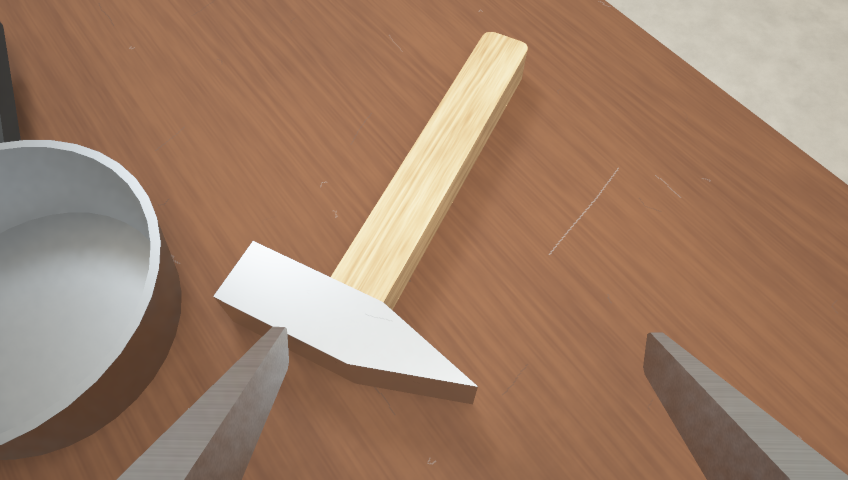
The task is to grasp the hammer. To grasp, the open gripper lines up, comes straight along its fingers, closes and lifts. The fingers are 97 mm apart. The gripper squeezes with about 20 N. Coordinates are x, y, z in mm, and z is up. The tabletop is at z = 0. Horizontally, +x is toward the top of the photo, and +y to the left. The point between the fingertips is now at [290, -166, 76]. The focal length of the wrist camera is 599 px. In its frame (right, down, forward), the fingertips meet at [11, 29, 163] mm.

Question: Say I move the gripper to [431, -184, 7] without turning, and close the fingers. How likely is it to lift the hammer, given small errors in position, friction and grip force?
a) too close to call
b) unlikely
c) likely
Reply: a
